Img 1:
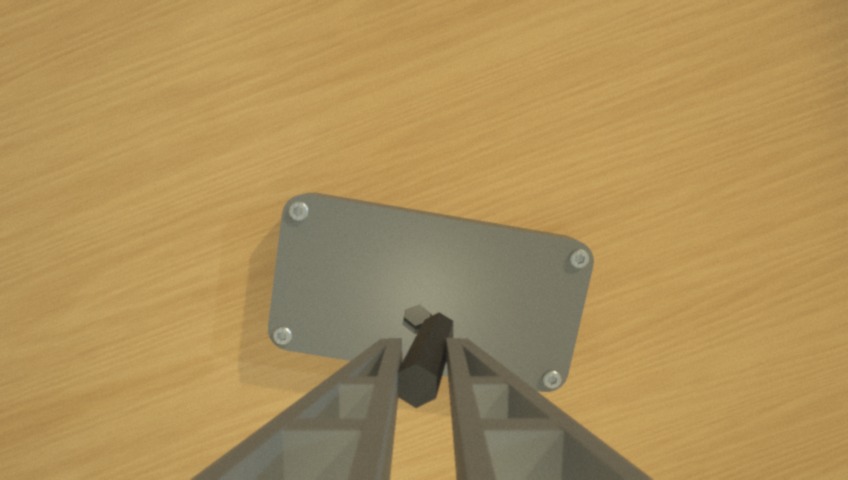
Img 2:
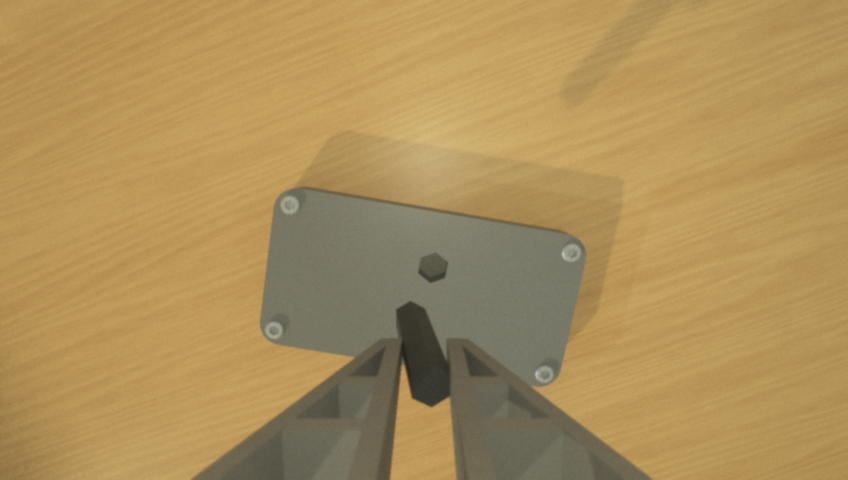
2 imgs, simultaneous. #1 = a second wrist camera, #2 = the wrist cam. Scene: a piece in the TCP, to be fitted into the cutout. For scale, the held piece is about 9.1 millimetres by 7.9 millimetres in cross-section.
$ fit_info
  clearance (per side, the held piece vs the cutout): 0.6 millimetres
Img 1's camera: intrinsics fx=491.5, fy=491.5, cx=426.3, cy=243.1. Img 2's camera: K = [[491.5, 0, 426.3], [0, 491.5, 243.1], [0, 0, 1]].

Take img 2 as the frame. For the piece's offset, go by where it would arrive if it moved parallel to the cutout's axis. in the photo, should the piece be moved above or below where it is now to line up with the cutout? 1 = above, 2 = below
1
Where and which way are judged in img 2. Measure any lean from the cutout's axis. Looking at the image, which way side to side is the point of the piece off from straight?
Left
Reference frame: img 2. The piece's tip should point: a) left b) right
b
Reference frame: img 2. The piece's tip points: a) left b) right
a
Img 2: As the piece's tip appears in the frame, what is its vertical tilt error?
Tip tilted up
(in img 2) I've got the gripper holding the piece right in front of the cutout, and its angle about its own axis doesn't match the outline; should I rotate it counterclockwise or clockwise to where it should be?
Rotate it 10° clockwise.
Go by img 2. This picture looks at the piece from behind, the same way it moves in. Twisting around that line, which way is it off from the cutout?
Counterclockwise.
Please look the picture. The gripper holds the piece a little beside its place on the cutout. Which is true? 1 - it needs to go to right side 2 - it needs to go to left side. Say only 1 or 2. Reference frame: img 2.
1
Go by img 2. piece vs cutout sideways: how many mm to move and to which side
6 mm, right
